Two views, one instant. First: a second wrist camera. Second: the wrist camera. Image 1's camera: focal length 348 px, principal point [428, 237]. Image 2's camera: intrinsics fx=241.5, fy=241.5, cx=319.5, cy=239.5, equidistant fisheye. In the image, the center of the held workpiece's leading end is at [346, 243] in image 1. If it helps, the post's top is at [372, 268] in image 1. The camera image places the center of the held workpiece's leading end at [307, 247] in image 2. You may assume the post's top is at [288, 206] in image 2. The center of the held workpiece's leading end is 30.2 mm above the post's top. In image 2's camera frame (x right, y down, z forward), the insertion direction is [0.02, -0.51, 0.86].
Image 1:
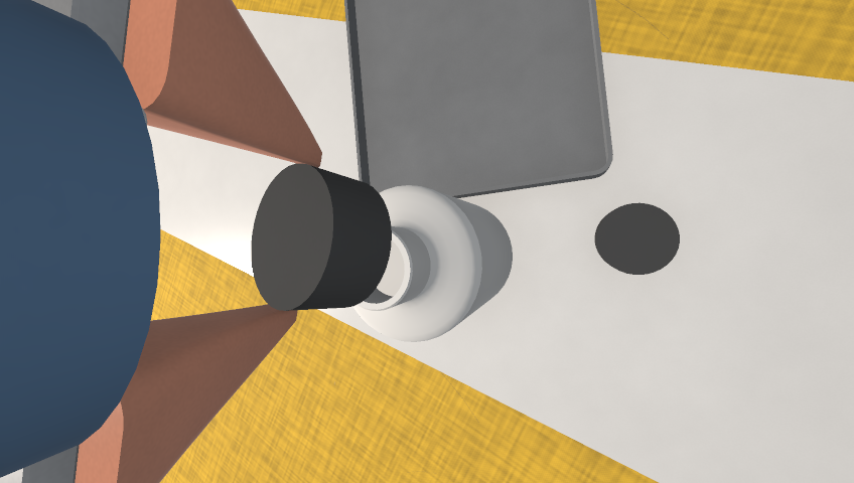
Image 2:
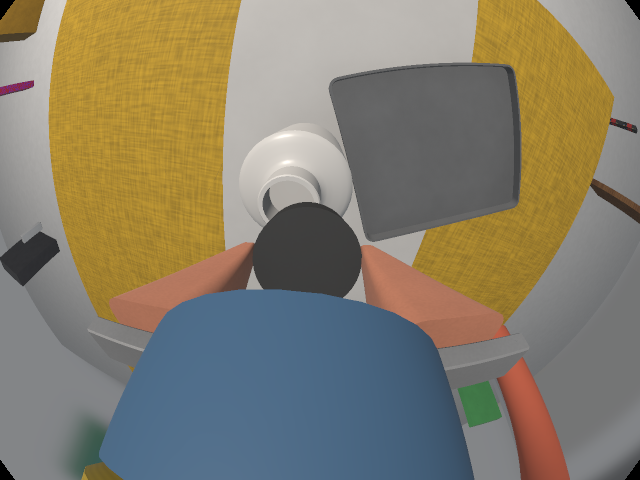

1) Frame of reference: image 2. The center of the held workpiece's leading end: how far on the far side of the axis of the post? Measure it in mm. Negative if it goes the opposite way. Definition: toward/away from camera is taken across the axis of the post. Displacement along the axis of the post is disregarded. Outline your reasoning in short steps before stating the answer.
Image 2: leading end at [307, 247], post at [288, 206]
Image 1: leading end at [346, 243], post at [372, 268]
Let g be the gap along the axis, d the offset away from image 2's camera, and s the offset to the right in image 2
s ≈ 13.1 mm
In image 2 it looks 14.2 mm out along the axis: 0.41 g + 0.91 d - 0.11 s = 14.2
In image 1 it looks 7.0 mm out along the axis: 0.52 g - 0.72 d - 0.46 s = 7.0
Solving: g = 30.1 mm, d = 3.6 mm
=> 3.6
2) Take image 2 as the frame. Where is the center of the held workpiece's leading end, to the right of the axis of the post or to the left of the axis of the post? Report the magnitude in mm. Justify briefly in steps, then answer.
Leading end at [307, 247], post at [288, 206]
Gap along the axis ≈ 30.2 mm
Pushed straight on, it lands at [310, 217]
Its miss has a component of 24.4 px right
Scale that way ≈ 1.85 px/mm
Offset = 24.4 / 1.85 = 13.2 mm
=> right, 13.2 mm
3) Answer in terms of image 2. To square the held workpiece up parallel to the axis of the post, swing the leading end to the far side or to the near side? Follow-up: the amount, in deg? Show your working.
If it were straight, the held workpiece would be seen about 33° from end-on
It's seen about 16° from end-on
Its back end leans 33 - 16 = 17° to the near side, so its leading end points to the far side
=> near side, 17 degrees
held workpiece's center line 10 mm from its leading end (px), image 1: [318, 239]
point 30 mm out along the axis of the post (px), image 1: [323, 275]
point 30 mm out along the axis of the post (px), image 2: [279, 233]
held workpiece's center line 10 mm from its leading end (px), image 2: [307, 254]
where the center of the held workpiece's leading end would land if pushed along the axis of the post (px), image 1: [392, 242]
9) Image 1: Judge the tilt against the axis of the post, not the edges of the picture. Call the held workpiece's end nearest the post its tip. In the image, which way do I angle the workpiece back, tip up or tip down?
Tip up
